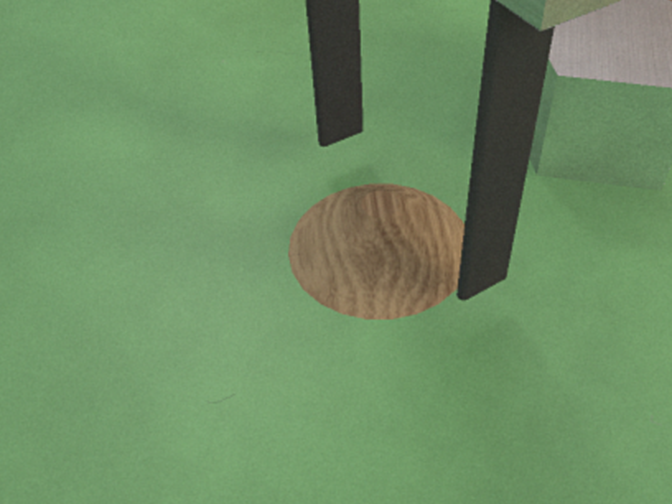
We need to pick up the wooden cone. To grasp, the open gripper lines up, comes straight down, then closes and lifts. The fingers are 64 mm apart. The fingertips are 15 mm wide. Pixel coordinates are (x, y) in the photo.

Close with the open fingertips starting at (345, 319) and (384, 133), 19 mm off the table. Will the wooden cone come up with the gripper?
No
